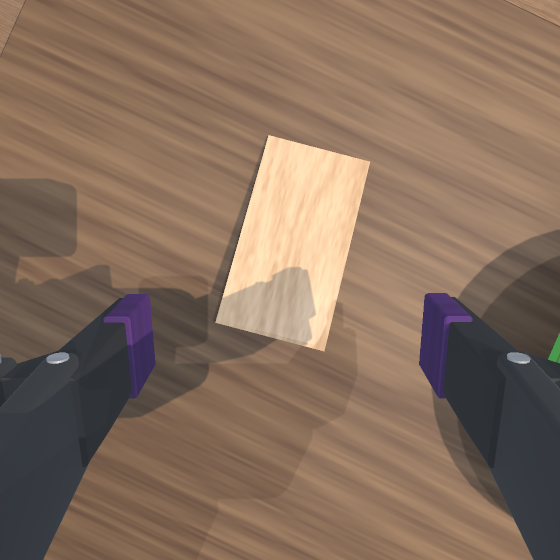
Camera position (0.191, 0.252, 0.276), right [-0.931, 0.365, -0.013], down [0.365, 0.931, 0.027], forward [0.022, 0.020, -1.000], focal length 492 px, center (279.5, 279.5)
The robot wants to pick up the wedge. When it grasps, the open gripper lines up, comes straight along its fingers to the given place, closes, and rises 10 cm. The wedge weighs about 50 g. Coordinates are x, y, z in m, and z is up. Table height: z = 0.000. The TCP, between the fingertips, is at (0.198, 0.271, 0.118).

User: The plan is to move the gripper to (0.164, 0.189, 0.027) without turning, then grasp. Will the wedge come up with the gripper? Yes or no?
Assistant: No
